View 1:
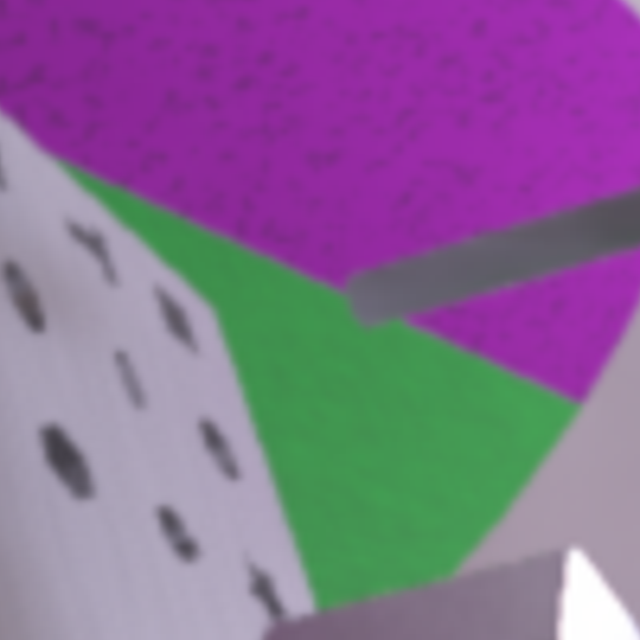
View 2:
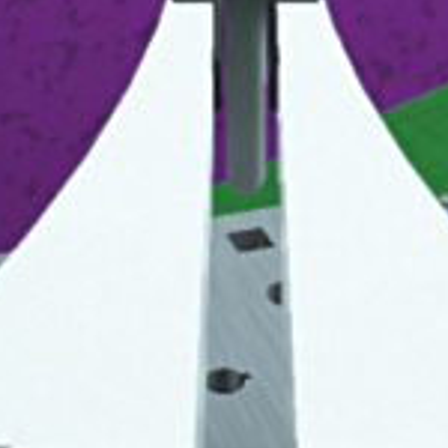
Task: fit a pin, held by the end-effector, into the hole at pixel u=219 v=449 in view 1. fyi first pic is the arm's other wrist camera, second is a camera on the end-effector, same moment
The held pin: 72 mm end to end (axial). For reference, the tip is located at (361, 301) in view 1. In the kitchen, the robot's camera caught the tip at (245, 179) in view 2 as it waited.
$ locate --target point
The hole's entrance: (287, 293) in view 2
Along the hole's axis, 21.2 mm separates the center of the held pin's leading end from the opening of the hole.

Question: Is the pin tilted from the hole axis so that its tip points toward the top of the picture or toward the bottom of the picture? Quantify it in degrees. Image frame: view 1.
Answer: 11.2 degrees up

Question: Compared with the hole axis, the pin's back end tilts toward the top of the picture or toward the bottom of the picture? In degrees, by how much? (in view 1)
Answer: 11.2 degrees down

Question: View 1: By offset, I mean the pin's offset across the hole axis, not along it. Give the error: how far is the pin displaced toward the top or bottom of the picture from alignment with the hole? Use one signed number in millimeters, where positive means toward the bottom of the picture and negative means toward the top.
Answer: -6.4 mm

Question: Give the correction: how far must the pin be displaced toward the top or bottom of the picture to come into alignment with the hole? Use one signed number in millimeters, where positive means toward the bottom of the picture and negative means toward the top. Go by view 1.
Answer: +6.4 mm

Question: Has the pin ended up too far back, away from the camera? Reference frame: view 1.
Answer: No

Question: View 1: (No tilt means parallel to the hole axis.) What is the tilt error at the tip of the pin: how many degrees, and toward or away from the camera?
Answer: 18.6° away from the camera

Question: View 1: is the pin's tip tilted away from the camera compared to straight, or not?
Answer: yes
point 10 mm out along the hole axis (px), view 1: (303, 402)
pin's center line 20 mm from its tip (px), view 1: (533, 249)
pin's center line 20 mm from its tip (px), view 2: (245, 93)
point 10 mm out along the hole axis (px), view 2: (289, 241)
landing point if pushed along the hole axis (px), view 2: (243, 291)
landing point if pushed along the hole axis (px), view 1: (179, 401)
